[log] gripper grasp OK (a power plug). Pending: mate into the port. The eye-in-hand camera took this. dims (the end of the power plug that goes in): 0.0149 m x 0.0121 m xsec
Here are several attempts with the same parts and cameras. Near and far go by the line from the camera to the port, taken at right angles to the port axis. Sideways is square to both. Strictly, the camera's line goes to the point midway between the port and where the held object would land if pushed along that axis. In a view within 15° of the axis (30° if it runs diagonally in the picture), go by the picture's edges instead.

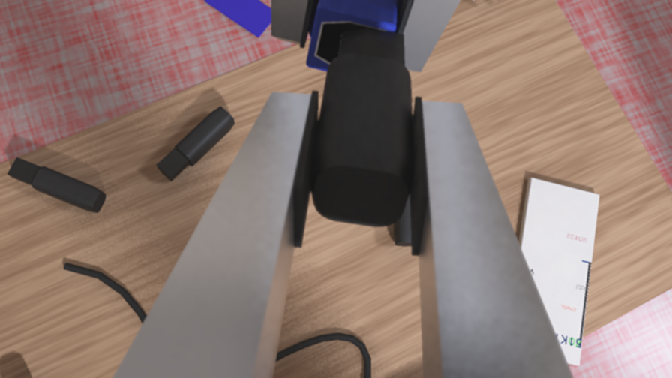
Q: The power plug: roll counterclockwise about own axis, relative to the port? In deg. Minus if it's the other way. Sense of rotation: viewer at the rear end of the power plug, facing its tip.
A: 5
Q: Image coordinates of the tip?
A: (369, 51)
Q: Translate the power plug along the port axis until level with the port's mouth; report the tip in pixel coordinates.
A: (369, 51)
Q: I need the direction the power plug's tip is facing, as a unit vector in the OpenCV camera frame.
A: [0.07, -0.62, 0.78]
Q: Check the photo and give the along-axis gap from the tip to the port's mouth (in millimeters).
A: 0.4

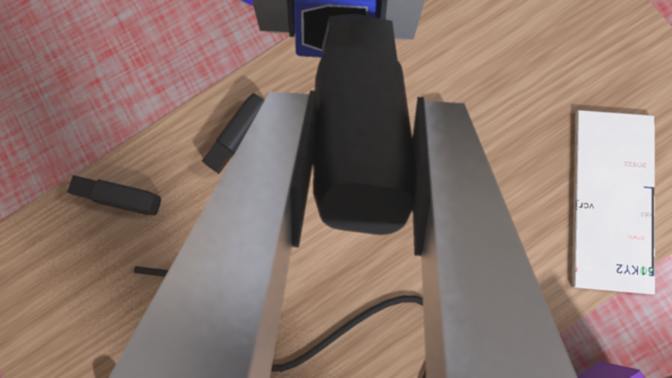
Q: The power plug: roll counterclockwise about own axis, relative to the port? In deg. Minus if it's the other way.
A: -11
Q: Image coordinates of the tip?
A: (356, 36)
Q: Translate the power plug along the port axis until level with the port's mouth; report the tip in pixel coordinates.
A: (356, 30)
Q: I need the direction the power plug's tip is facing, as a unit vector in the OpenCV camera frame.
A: [-0.01, -0.72, 0.69]
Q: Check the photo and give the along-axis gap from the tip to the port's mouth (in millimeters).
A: 2.8

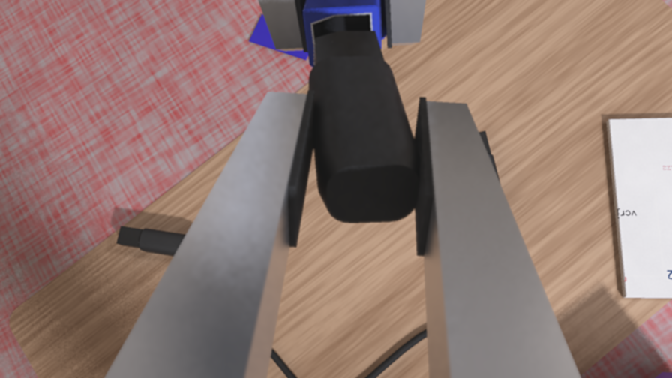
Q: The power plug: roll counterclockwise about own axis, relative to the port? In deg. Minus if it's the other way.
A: -7
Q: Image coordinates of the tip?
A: (343, 53)
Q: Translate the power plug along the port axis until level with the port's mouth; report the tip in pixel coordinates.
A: (346, 32)
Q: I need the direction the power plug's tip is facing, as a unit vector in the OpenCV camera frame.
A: [-0.08, -0.61, 0.79]
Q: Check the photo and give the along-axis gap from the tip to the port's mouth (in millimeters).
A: 11.9

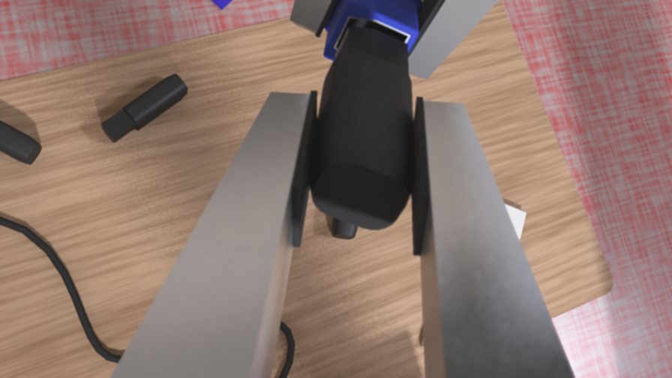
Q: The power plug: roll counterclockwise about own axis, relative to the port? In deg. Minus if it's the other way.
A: 0
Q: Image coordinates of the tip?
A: (369, 51)
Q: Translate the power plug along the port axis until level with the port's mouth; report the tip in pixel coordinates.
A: (370, 44)
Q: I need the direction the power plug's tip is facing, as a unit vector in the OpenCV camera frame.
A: [0.07, -0.62, 0.78]
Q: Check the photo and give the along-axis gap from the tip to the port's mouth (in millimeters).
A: 4.0

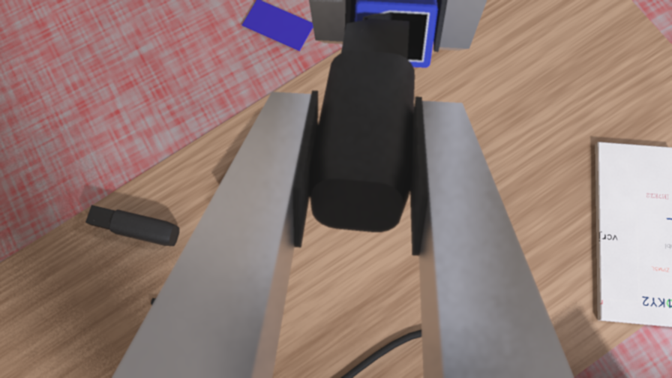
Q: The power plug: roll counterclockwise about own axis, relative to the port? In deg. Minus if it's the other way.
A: 0
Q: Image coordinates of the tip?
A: (376, 40)
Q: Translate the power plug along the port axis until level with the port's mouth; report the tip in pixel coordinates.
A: (376, 35)
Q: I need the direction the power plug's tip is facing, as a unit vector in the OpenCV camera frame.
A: [0.11, -0.69, 0.71]
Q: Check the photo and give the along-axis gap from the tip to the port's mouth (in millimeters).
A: 2.9

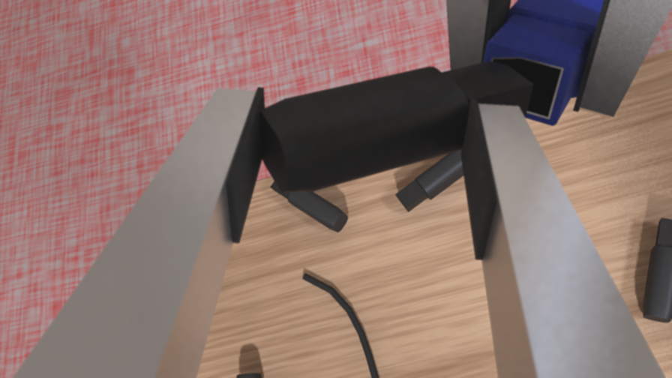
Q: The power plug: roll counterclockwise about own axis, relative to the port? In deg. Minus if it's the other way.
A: 0
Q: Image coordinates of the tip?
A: (507, 92)
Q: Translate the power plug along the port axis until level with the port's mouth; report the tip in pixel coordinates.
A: (514, 82)
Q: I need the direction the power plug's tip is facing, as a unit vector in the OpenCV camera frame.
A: [0.91, -0.25, 0.34]
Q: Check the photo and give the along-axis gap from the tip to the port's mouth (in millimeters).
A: 5.1

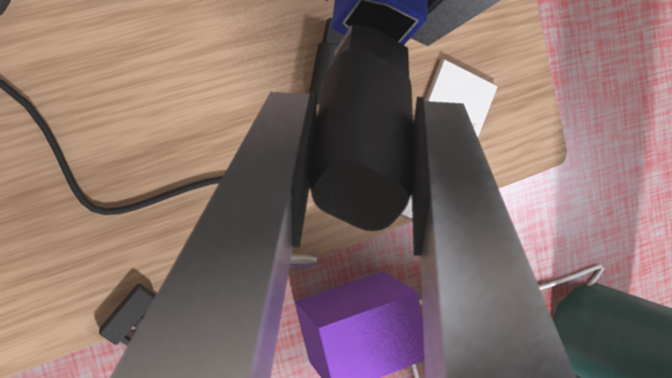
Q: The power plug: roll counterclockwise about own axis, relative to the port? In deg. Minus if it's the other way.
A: 0
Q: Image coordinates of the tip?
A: (369, 51)
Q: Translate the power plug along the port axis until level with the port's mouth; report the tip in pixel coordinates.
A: (371, 22)
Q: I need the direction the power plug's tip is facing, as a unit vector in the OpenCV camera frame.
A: [0.07, -0.62, 0.78]
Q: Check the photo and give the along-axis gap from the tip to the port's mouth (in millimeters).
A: 10.5

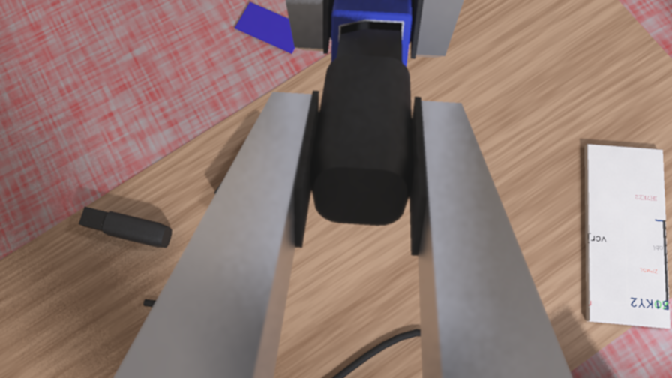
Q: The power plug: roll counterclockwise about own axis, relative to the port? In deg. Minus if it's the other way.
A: 0
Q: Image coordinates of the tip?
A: (369, 51)
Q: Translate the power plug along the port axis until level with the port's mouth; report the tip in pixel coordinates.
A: (370, 44)
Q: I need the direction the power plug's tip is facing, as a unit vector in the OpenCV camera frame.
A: [0.07, -0.62, 0.78]
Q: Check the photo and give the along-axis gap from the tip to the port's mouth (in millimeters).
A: 4.1
